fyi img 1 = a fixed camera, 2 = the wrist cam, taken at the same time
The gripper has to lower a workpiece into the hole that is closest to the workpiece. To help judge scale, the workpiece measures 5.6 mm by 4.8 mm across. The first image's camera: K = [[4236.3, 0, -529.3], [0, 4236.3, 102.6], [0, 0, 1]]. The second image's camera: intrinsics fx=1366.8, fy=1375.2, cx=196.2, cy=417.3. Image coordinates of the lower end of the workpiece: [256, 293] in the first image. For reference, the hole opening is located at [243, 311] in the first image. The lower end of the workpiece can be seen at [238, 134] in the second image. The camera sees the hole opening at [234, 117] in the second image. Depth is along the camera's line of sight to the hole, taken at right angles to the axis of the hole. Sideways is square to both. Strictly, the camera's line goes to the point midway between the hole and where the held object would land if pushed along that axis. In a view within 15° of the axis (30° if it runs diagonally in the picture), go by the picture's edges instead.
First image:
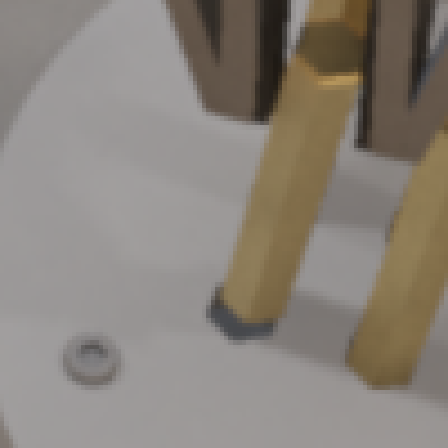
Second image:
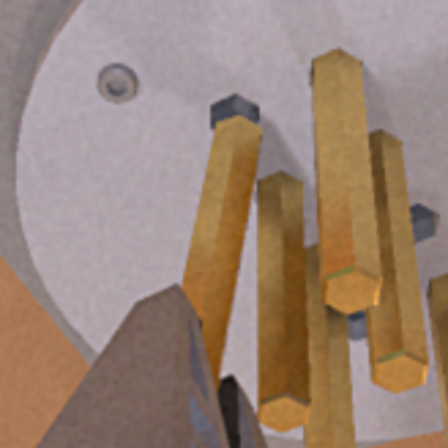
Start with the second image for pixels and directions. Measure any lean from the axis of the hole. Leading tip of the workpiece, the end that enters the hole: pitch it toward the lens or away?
Away
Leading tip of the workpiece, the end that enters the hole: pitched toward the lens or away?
Toward the lens
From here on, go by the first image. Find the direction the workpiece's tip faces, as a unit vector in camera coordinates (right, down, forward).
[0.04, 0.44, 0.90]
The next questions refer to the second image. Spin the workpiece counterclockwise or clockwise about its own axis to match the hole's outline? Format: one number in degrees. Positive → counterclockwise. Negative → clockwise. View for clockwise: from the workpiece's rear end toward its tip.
1
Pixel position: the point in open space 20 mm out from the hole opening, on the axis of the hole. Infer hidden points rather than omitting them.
[232, 239]
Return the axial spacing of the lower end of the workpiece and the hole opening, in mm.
3
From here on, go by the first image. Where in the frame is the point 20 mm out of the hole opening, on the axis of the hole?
[288, 169]
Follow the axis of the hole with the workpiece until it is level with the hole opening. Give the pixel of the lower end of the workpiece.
[251, 310]
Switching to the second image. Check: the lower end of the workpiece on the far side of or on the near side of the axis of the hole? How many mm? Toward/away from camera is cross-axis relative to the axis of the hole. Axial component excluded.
0 mm
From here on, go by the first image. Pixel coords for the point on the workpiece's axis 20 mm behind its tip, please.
[292, 179]
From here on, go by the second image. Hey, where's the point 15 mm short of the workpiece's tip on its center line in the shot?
[219, 232]
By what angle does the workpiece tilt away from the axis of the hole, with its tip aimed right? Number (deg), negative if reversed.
6
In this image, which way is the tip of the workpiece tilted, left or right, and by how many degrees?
Right, 6 degrees
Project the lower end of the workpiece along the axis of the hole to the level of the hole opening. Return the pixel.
[239, 120]
